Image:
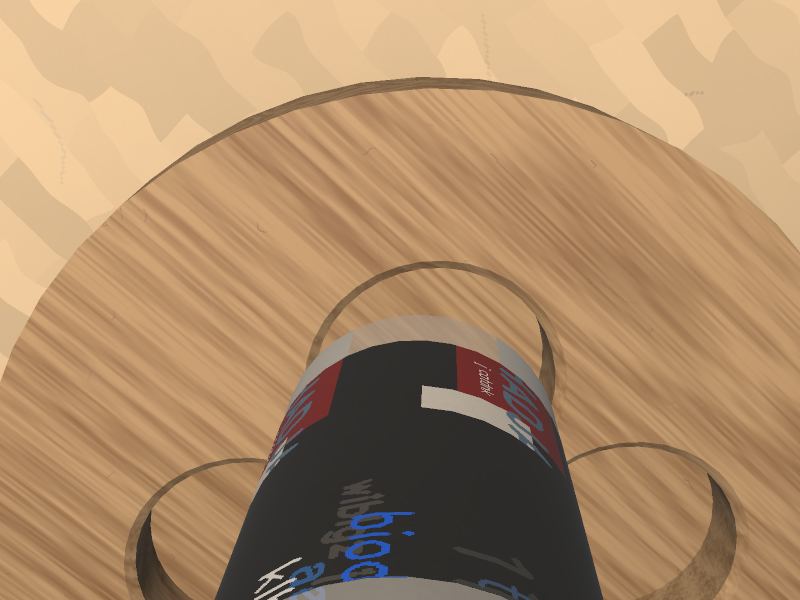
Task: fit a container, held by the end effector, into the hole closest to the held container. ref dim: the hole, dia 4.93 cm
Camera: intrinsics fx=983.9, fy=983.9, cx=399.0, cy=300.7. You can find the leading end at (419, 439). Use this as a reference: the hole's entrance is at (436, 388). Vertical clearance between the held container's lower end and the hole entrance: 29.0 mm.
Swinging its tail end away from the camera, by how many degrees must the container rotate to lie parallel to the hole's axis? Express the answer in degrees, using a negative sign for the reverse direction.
1
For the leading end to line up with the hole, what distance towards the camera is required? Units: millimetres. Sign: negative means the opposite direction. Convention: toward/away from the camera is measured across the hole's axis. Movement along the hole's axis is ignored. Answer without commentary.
-3.2
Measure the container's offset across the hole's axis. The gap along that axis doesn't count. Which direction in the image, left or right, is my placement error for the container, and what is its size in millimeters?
Left, 4.4 mm
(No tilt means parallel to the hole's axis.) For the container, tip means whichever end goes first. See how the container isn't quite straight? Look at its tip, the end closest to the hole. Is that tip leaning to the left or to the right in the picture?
Right
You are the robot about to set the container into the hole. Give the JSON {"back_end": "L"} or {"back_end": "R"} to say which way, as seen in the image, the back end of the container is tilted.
{"back_end": "L"}
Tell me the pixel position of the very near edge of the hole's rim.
(418, 272)
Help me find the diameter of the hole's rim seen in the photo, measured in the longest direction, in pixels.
243 px
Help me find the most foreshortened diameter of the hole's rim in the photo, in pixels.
224 px
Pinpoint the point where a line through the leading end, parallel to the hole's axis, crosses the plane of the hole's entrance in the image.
(412, 377)
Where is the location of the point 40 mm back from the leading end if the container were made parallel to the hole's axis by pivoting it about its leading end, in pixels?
(435, 568)
